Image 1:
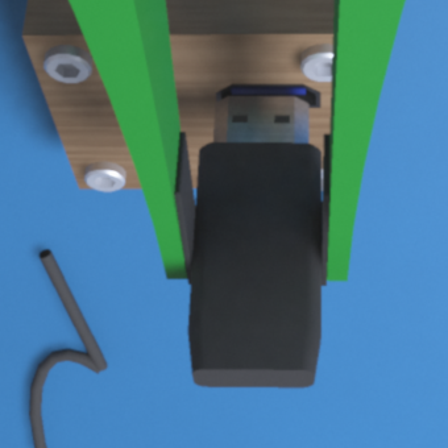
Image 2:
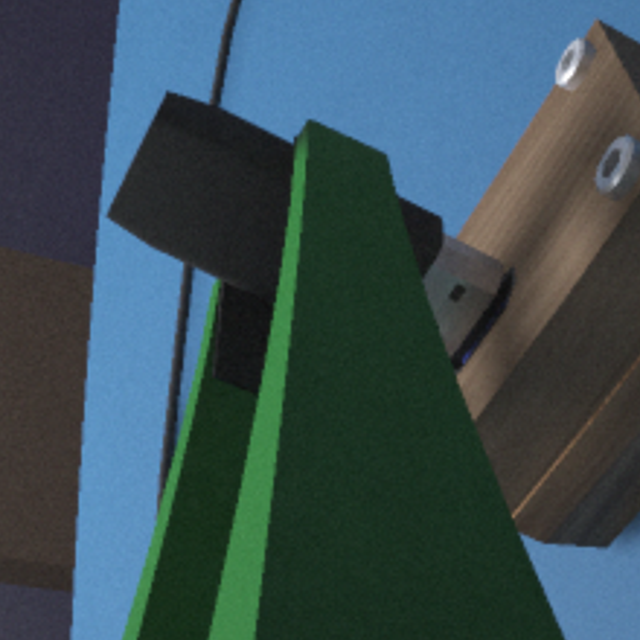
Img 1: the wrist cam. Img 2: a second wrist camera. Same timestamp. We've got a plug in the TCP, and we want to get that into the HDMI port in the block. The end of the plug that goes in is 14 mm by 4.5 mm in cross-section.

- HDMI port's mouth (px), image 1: [268, 95]
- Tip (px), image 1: [262, 103]
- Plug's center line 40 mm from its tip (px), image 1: [254, 351]
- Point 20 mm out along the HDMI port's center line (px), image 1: [265, 211]
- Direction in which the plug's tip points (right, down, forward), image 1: [0.01, -0.88, 0.48]
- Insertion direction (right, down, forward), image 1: [0.01, -0.88, 0.48]
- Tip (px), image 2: [473, 316]
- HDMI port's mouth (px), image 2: [480, 327]
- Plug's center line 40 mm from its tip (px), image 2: [166, 169]
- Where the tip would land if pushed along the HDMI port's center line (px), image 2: [484, 321]
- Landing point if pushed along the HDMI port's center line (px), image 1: [262, 95]
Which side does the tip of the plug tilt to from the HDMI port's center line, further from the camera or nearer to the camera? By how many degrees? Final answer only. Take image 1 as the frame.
0.0 degrees
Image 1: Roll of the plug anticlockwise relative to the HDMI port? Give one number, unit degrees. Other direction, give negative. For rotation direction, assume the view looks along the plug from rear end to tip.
-1.2
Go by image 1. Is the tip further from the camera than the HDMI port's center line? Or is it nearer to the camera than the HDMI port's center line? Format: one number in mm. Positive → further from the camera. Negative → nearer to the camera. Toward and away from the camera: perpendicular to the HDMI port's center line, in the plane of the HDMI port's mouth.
0
